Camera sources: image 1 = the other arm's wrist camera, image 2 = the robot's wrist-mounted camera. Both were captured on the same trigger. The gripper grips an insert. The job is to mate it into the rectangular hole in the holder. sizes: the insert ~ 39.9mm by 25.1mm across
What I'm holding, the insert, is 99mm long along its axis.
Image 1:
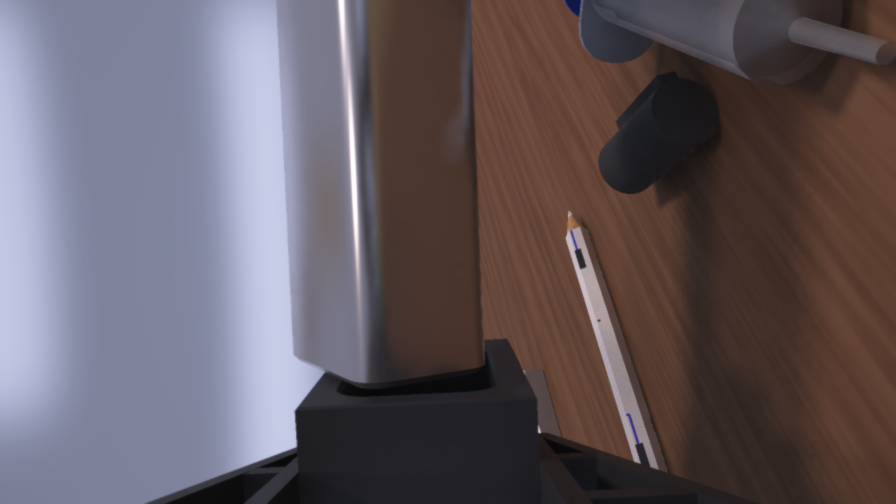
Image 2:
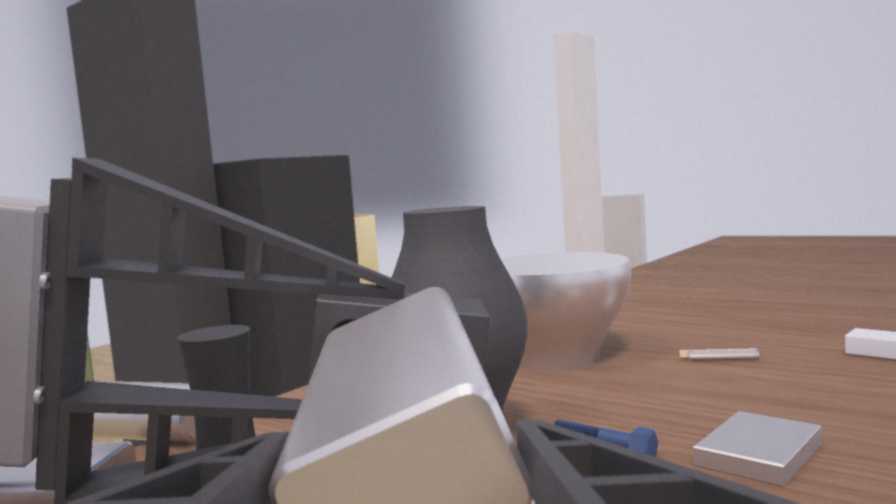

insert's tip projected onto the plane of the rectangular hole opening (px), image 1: [383, 368]
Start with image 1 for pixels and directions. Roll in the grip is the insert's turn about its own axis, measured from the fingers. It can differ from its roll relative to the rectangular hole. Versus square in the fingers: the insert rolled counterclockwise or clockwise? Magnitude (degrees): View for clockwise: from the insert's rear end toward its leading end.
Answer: 22° counterclockwise
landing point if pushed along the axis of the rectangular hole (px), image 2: [398, 344]
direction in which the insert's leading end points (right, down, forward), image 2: [-0.08, -0.11, 0.99]
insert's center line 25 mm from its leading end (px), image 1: [377, 233]
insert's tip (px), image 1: [383, 364]
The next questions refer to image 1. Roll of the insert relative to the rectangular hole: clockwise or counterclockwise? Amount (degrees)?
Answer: 30° counterclockwise
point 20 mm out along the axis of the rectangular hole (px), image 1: [416, 262]
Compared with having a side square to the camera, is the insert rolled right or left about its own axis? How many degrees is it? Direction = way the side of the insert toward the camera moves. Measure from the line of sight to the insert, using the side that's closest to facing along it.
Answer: 24° right
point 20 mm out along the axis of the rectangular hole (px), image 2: [396, 388]
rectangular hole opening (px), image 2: [397, 368]
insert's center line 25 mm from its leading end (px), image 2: [399, 368]
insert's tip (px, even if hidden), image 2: [398, 345]
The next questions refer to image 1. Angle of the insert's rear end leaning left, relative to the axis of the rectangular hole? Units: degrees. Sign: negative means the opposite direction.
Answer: -1
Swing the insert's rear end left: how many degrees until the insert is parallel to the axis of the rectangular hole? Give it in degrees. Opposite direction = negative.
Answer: 1
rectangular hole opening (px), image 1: [421, 366]
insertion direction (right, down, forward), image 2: [-0.06, -0.11, 0.99]
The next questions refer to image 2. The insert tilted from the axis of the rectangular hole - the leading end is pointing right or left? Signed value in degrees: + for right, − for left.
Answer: -1
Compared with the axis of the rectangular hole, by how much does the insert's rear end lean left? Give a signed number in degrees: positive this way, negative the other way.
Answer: -1
